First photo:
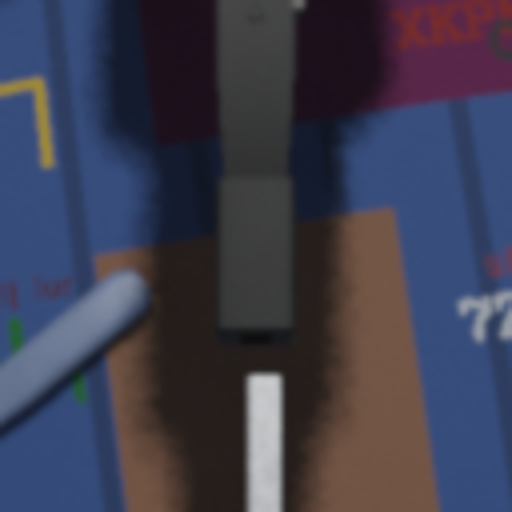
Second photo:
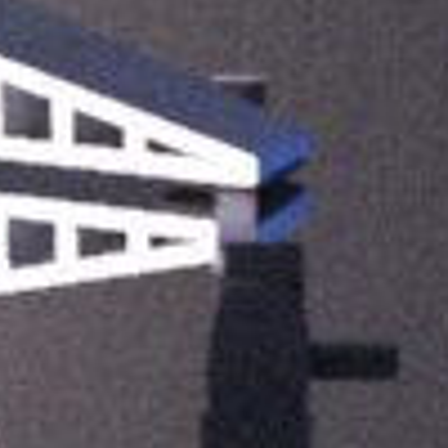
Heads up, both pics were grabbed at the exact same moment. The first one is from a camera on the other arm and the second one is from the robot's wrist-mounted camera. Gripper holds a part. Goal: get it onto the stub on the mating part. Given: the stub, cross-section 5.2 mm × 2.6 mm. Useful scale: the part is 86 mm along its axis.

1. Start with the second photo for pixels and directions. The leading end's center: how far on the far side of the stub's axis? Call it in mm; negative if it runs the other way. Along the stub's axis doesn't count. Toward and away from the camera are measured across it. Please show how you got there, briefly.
The second photo: leading end at [263, 268], stub at [234, 261]
The first photo: leading end at [256, 339], stub at [264, 379]
Let g be the gap along the axis, d the offset away from the second photo's camera, and s the offset to the right in the second photo
s ≈ 3.6 mm
In the second photo it looks 0.7 mm out along the axis: 0.34 g + 0.94 d - 0.02 s = 0.7
In the first photo it looks 3.7 mm out along the axis: 0.99 g - 0.15 s = 3.7
Solving: g = 4.3 mm, d = -0.7 mm
Answer: -0.7
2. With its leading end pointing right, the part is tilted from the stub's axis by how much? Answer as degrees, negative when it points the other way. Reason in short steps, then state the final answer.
Leading end at [263, 268]
30 mm back along its center line: [259, 366]
If it were straight, that would be at [265, 366]
The difference has a component of 6.6 px left
At about 9.55 px/mm, that's 6.6 / 9.55 = 0.7 mm
Its back end leans asin(0.7 / 30) = 1° that way, so its leading end points right
Answer: 1
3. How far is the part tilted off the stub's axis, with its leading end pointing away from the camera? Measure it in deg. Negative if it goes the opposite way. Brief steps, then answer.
If it were straight, the part would be seen about 20° from end-on
It's seen about 20° from end-on
Its back end leans 20 - 20 = 0°
Answer: 0
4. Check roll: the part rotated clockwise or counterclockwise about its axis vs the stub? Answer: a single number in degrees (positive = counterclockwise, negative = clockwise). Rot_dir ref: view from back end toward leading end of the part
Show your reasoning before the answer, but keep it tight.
Across its leading end, its midline runs from [223, 267] to [303, 269]
Matched to the stub, that would run from [223, 267] to [303, 268]
So it's rolled about 1° clockwise
Answer: -1
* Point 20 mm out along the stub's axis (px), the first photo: [264, 162]
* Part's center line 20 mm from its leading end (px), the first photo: [256, 128]
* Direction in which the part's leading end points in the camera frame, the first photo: [0.00, 1.00, -0.05]
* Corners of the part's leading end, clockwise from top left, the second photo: [224, 240], [304, 242], [302, 296], [223, 294]
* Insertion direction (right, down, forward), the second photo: [0.01, -0.37, 0.93]
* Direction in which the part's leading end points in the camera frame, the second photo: [0.03, -0.37, 0.93]
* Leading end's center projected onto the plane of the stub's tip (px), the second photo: [263, 256]
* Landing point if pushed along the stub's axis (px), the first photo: [256, 385]
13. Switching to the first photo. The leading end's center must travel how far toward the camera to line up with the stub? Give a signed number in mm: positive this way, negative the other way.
3.6
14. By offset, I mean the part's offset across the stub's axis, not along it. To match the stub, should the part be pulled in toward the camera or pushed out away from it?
Pulled in
